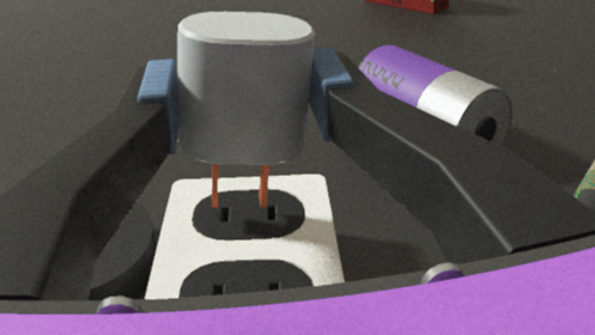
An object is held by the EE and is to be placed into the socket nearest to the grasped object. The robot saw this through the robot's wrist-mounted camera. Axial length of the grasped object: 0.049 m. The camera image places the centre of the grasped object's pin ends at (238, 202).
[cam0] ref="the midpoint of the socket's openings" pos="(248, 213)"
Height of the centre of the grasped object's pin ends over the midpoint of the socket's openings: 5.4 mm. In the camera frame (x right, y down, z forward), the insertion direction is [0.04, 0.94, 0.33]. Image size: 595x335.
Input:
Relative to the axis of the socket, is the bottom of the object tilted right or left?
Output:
left
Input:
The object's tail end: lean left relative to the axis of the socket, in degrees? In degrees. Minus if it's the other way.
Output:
-6
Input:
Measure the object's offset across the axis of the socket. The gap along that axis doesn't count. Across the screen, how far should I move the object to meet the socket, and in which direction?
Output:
2.4 mm to the right
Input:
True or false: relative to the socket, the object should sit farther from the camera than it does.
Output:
True
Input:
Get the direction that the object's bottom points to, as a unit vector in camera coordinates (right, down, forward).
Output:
[-0.07, 0.94, 0.33]
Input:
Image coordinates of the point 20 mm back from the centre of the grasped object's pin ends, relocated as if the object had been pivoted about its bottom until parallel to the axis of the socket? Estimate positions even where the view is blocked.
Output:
(233, 135)
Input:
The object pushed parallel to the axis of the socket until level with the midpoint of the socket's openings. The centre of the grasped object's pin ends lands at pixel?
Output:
(240, 219)
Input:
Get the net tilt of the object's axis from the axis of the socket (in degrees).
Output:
6
